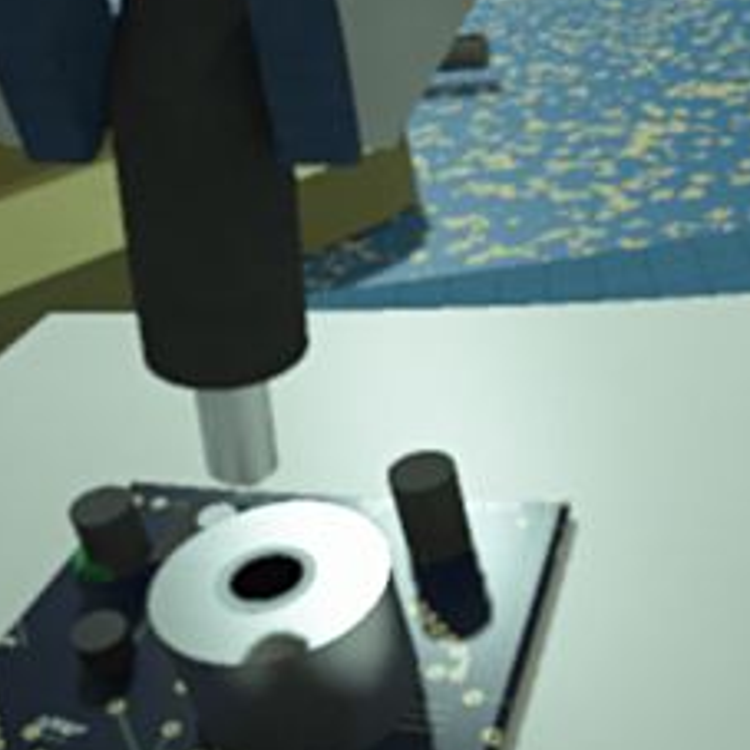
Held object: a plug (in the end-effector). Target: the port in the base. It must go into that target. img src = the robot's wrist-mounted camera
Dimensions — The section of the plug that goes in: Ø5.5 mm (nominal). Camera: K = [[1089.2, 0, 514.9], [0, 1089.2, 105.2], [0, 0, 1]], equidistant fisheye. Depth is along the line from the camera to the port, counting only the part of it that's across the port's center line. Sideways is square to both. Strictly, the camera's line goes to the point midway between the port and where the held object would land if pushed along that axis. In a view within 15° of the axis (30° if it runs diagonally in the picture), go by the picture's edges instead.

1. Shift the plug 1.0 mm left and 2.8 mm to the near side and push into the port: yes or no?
No. Tilt the plug's top 8.0° left and 4.4° to the far side, pivoting on its leading end. Then make that move, and guide it straight in.
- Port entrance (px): (266, 577)
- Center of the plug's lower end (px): (243, 472)
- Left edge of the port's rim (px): (229, 589)
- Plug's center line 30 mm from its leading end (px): (198, 85)
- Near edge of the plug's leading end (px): (248, 487)
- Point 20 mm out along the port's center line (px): (190, 353)
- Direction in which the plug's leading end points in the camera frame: [0.00, 0.95, 0.30]
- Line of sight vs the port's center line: 52.7°
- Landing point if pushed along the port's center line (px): (271, 553)
